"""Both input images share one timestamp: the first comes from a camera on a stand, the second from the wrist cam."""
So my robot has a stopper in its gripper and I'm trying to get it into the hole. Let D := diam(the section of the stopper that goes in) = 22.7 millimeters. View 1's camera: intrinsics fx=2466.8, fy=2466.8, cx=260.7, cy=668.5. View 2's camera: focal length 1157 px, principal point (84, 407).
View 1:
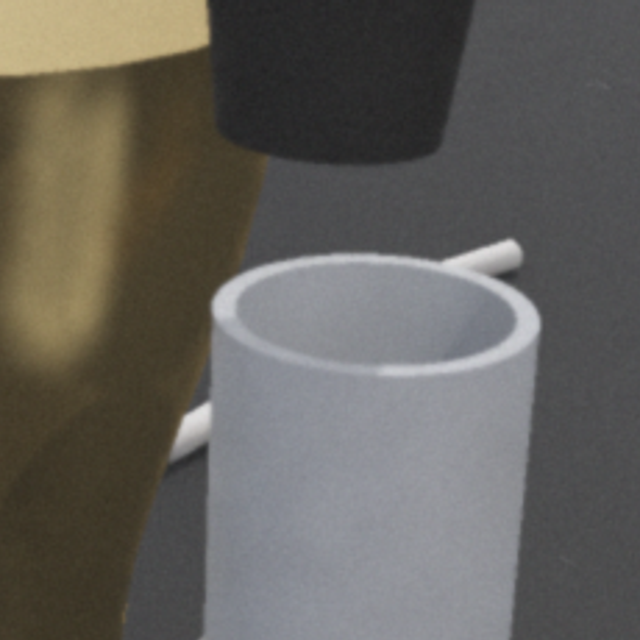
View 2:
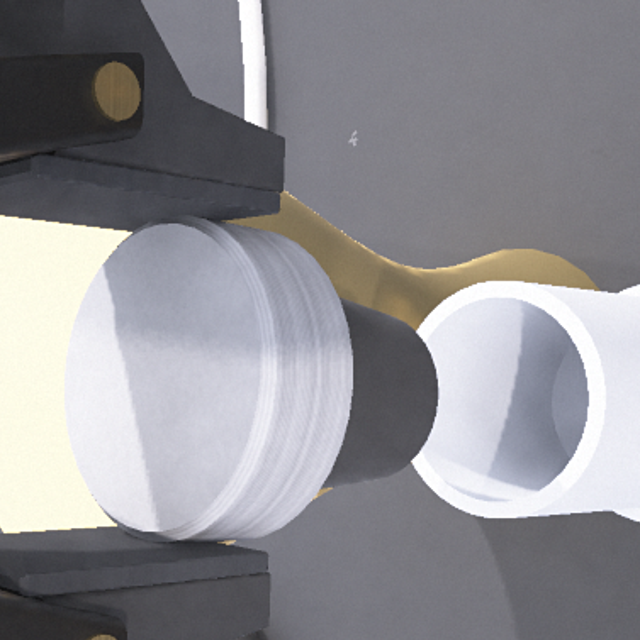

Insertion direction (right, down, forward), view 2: [0.81, 0.01, 0.58]
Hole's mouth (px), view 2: (492, 399)
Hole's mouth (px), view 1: (375, 311)
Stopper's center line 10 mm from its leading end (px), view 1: (338, 10)
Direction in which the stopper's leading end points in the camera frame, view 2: [0.81, 0.05, 0.58]
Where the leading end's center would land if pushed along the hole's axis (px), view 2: (446, 398)
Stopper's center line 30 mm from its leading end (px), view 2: (163, 378)
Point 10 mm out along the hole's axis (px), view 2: (437, 398)
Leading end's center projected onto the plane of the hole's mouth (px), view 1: (321, 290)
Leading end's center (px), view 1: (328, 132)

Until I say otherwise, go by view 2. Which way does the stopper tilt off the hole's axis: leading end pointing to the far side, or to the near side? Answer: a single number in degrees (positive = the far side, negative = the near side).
-0.1
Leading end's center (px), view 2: (369, 396)
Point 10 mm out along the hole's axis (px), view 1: (382, 196)

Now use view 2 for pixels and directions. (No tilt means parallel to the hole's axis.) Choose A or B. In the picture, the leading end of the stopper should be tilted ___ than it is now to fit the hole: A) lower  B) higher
B

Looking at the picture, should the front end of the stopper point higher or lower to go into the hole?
higher

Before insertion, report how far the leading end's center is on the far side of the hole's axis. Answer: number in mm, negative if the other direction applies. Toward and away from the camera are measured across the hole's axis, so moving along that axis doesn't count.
6.4
